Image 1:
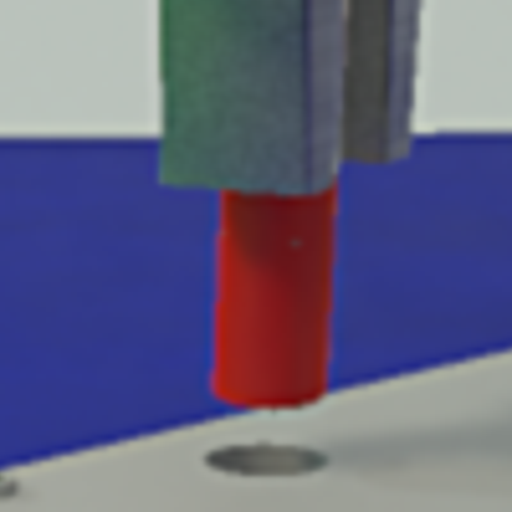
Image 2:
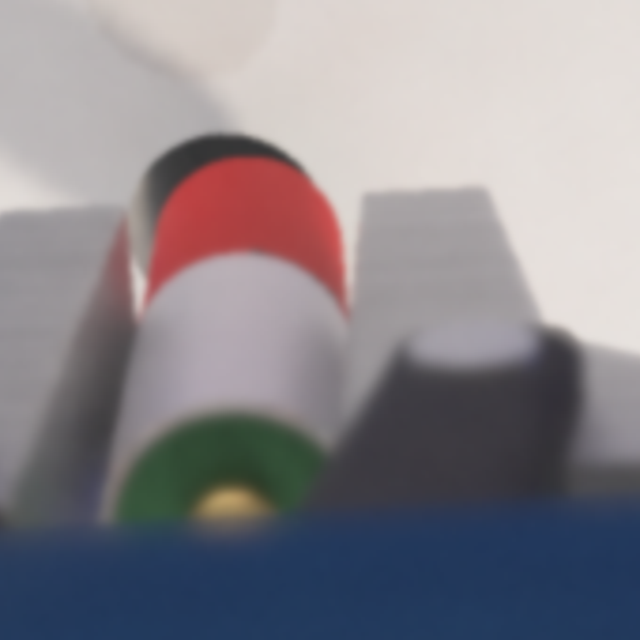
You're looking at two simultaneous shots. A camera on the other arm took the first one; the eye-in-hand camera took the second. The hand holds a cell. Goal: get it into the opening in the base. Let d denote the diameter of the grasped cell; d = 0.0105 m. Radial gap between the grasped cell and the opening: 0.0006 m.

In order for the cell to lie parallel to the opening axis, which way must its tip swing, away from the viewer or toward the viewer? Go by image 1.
Toward
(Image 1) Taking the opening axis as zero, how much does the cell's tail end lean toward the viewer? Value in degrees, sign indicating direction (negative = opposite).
4
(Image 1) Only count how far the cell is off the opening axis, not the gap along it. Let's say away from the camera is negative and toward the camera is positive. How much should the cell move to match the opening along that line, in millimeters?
-2.0 mm
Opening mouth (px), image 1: (266, 460)
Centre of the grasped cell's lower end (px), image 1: (269, 395)
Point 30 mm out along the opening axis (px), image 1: (275, 145)
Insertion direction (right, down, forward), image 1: [0.04, 0.95, 0.32]
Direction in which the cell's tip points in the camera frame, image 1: [0.04, 0.92, 0.38]
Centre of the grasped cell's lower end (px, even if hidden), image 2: (249, 246)
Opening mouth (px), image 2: (228, 229)
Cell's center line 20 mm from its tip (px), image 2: (244, 350)
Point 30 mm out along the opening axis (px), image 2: (179, 410)
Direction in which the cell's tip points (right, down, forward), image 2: [-0.12, -0.27, 0.95]
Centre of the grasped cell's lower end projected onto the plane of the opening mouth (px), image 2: (257, 212)
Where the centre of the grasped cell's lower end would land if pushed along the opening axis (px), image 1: (267, 465)
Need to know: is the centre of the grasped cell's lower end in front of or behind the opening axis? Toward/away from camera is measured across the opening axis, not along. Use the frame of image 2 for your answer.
In front
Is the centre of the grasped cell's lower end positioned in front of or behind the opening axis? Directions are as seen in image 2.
In front
